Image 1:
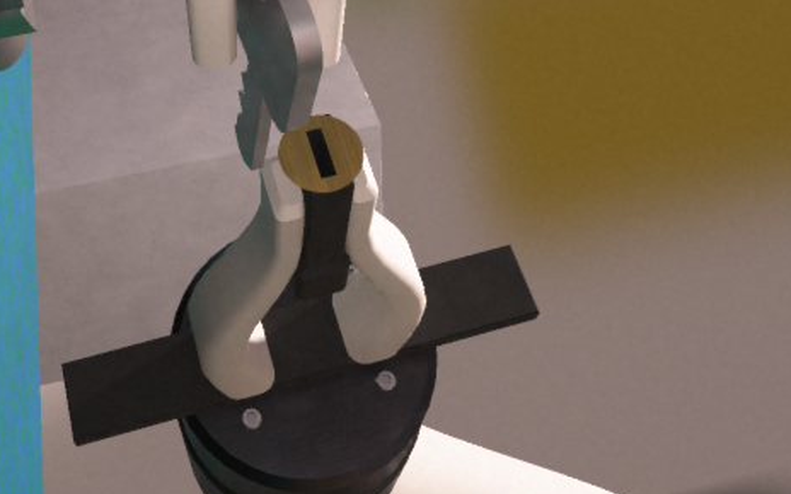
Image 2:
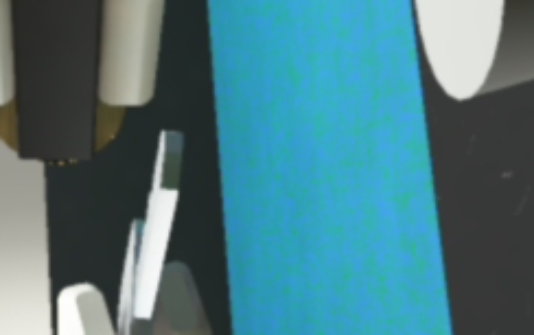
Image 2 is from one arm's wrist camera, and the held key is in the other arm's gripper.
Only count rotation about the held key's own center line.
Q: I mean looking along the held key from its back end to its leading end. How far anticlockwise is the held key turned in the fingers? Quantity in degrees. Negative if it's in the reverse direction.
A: +20

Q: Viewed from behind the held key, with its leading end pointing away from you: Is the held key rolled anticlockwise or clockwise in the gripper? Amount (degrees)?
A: Anticlockwise, 20°
